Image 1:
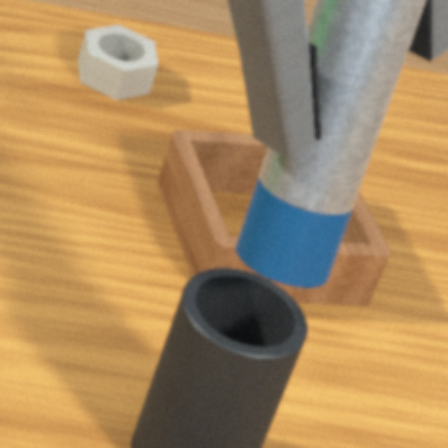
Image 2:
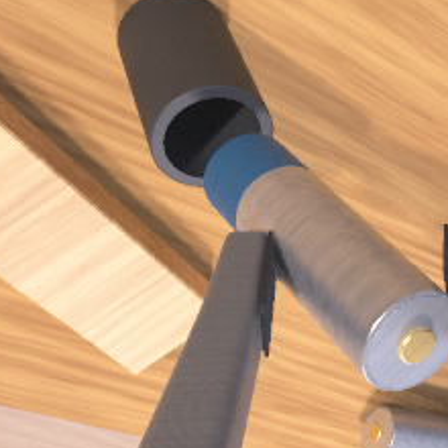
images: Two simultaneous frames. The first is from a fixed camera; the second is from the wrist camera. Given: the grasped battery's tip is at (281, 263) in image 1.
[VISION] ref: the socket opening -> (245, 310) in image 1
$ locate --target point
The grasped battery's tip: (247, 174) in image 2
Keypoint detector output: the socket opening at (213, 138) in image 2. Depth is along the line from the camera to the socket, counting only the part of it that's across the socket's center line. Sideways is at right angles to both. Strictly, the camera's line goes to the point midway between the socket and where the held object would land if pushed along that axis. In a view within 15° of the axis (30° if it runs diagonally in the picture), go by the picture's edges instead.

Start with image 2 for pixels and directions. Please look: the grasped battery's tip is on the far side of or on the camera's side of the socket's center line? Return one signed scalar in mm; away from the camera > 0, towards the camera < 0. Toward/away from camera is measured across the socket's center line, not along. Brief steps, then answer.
Image 2: tip at (247, 174), socket at (213, 138)
Image 1: tip at (281, 263), socket at (245, 310)
Let g be the gap along the axis, d the offset away from image 2's camera, and s the offset to the right in image 2
s ≈ 3.5 mm
In image 2 it looks 8.9 mm out along the axis: 0.58 g + 0.81 d - 0.01 s = 8.9
In image 1 it looks 11.1 mm out along the axis: 0.77 g - 0.18 d + 0.61 s = 11.1
Solving: g = 12.2 mm, d = 2.3 mm
Final answer: 2.3
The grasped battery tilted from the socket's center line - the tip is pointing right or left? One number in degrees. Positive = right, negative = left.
-12
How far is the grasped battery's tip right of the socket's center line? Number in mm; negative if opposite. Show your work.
Tip at (247, 174), socket at (213, 138)
Gap along the axis ≈ 12.2 mm
Pushed straight in, it lands at (233, 141)
Its miss has a component of 17.3 px right
Scale that way ≈ 4.96 px/mm
Offset = 17.3 / 4.96 = 3.5 mm
Final answer: 3.5
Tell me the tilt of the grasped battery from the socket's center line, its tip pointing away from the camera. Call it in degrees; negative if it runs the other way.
6
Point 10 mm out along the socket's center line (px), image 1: (259, 273)
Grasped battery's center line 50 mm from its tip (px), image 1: (359, 32)
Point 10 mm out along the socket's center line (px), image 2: (224, 166)
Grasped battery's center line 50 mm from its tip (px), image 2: (368, 296)
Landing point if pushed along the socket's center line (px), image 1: (263, 309)
